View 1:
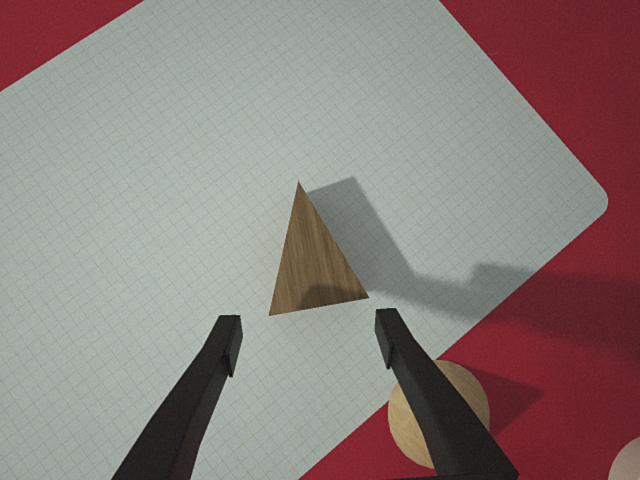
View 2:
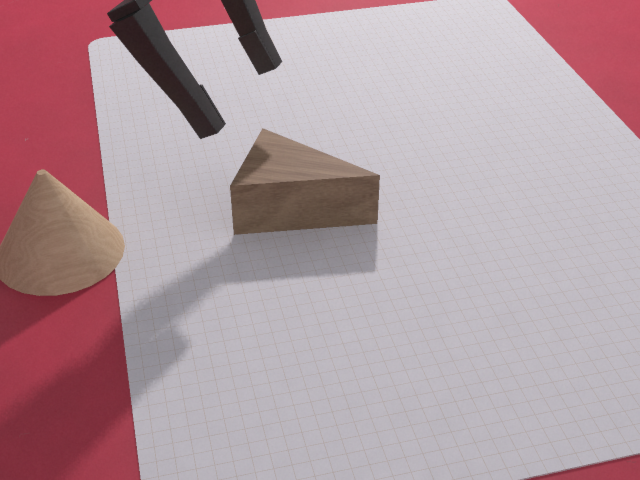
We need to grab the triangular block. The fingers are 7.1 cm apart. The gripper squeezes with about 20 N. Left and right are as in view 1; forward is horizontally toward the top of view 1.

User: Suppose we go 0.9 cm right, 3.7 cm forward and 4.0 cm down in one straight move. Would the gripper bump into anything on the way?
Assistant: No
